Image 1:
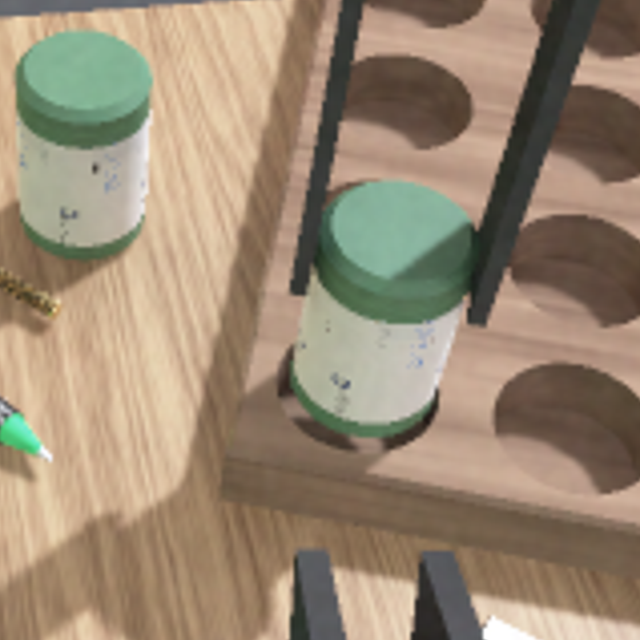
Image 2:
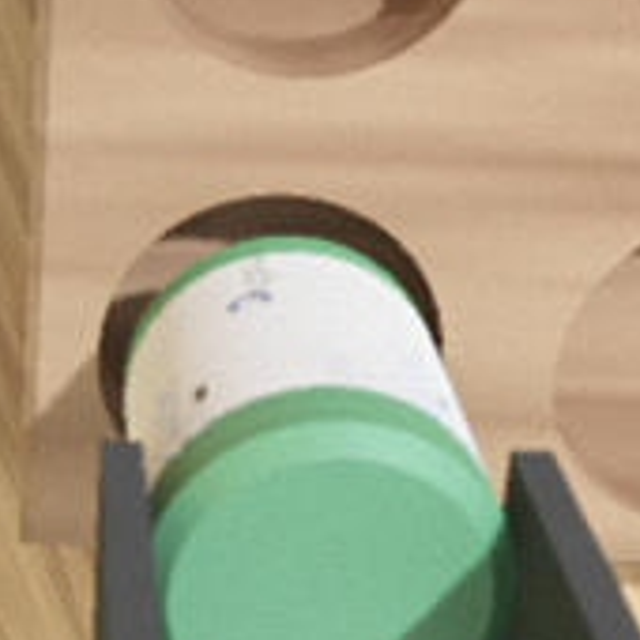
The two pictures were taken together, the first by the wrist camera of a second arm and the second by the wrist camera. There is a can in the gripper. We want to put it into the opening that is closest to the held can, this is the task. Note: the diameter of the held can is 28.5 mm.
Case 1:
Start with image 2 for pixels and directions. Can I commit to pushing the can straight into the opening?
Yes. It's lined up and straight, so push it straight in.
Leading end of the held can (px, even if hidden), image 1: x=360, y=386
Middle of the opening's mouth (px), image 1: x=358, y=387
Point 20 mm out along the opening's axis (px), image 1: x=375, y=319
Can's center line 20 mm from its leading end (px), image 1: x=378, y=318
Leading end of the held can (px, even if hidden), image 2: x=274, y=370
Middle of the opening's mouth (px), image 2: x=269, y=358
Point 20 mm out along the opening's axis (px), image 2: x=291, y=452
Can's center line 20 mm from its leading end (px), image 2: x=297, y=466
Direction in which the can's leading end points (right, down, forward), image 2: [0.02, -0.45, 0.89]
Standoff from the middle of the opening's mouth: 0.0012 m
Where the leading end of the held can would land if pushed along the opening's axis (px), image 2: x=273, y=365
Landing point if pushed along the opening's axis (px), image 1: x=359, y=390
